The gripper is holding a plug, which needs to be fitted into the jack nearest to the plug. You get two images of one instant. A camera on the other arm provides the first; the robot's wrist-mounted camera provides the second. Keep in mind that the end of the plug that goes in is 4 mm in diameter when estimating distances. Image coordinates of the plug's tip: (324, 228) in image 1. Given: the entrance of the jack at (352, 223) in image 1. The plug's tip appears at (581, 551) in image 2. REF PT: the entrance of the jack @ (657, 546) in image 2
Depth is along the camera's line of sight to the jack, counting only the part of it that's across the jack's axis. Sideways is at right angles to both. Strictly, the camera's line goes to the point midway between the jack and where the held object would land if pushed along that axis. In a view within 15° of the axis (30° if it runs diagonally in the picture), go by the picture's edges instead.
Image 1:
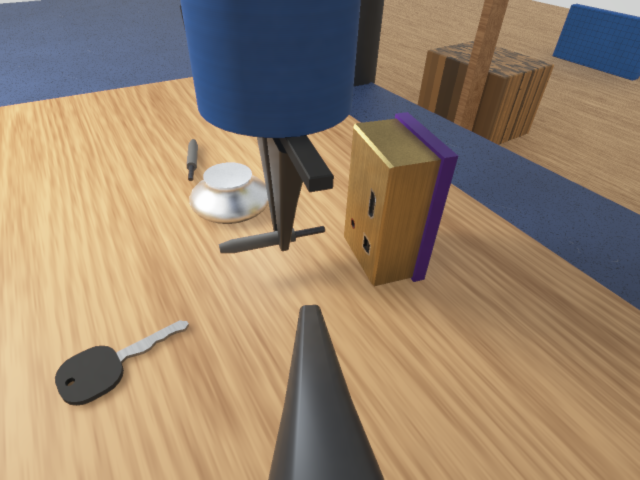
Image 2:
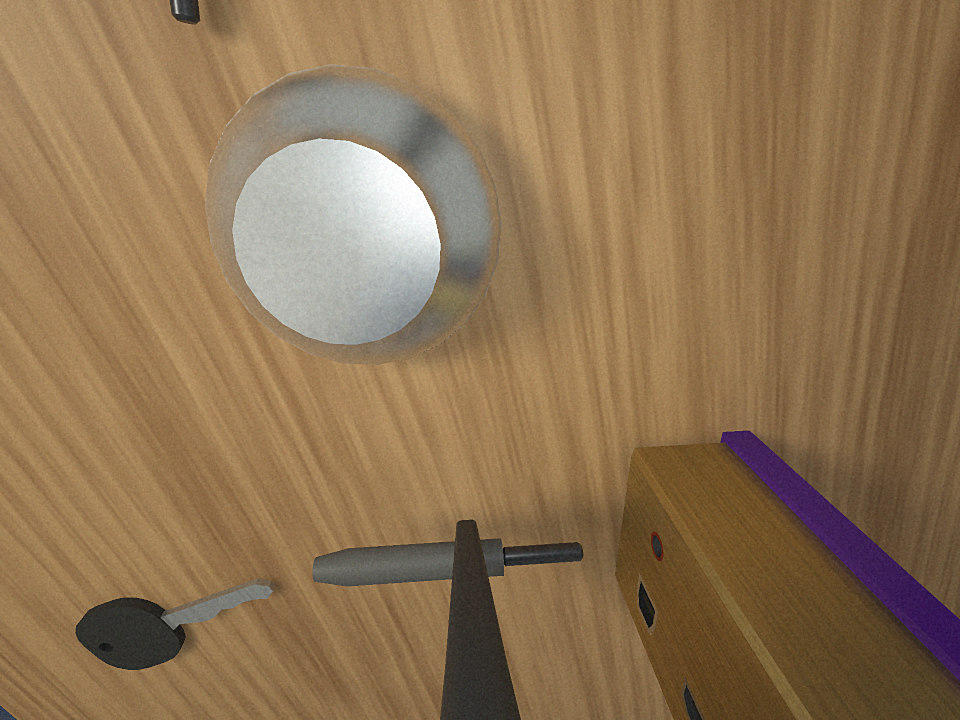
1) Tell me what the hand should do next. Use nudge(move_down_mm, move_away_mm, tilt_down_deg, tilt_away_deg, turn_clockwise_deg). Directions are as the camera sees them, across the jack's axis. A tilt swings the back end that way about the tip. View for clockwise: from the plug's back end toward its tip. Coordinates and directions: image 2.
nudge(0.0, -0.1, 0, 0, 0)
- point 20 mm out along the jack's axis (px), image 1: (320, 229)
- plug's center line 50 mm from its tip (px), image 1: (236, 245)
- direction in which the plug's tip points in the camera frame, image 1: [0.95, -0.19, 0.26]
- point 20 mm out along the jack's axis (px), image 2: (569, 552)
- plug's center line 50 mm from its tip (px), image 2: (358, 566)
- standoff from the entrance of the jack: 17 mm
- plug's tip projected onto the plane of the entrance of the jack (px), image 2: (656, 546)
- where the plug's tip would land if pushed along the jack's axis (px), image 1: (352, 223)
